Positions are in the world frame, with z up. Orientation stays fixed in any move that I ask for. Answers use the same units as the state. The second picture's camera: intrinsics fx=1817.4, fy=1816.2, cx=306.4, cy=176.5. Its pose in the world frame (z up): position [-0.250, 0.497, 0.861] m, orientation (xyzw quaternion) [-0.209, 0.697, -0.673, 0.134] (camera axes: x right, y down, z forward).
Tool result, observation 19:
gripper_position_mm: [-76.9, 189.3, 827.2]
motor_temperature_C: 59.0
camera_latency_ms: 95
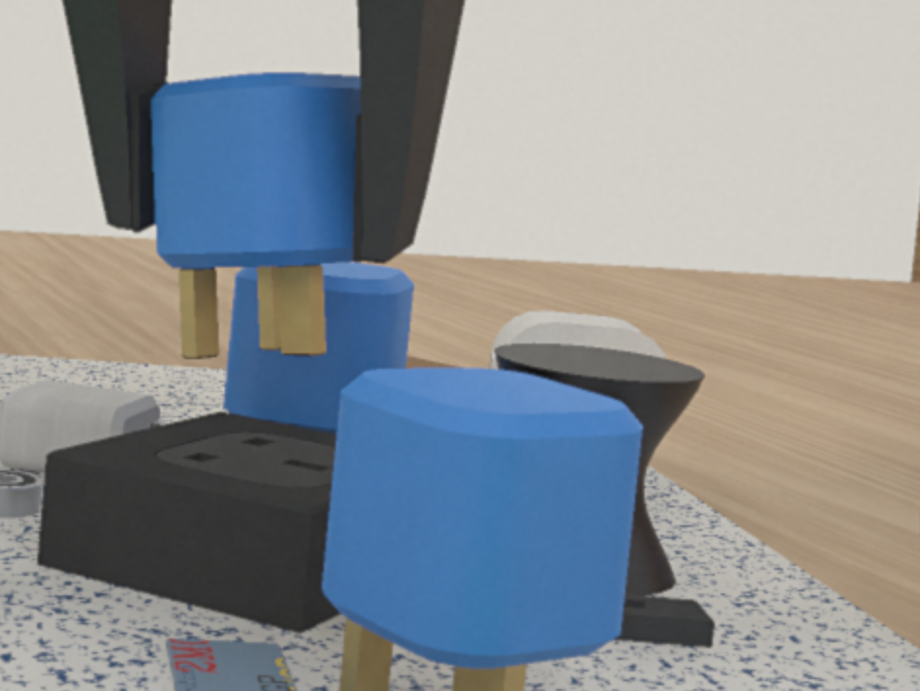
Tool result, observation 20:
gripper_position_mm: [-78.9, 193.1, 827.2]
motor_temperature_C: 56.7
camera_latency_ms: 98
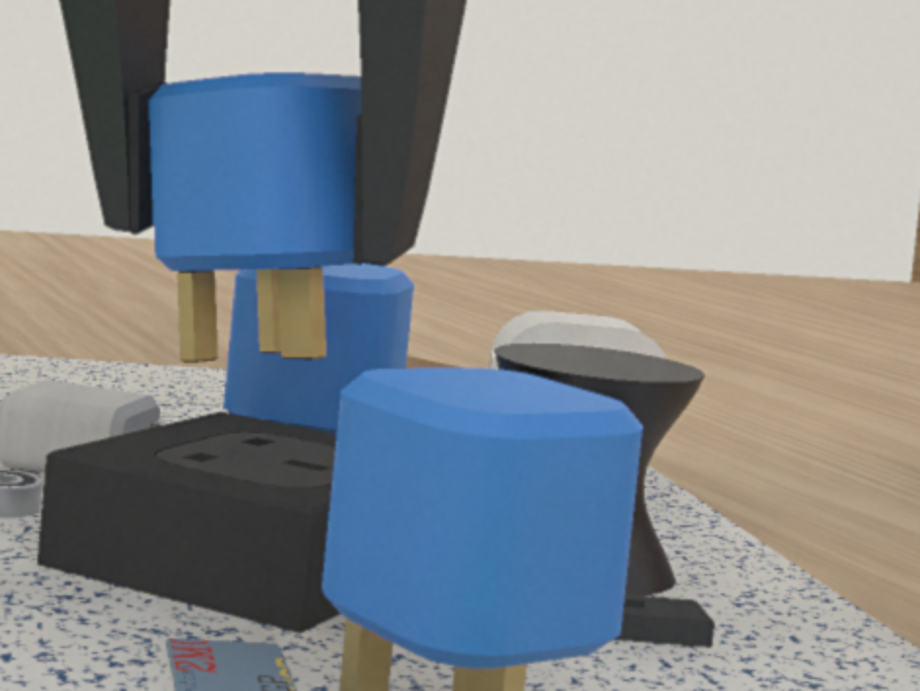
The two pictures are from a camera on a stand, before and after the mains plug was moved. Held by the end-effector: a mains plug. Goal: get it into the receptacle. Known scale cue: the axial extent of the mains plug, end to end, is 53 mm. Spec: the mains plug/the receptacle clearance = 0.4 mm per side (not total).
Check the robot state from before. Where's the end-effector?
[-78.9, 193.1, 827.2]
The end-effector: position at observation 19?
[-76.9, 189.3, 827.2]
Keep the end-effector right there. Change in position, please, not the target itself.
[0.0, 0.0, 0.0]
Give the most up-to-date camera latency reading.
98 ms
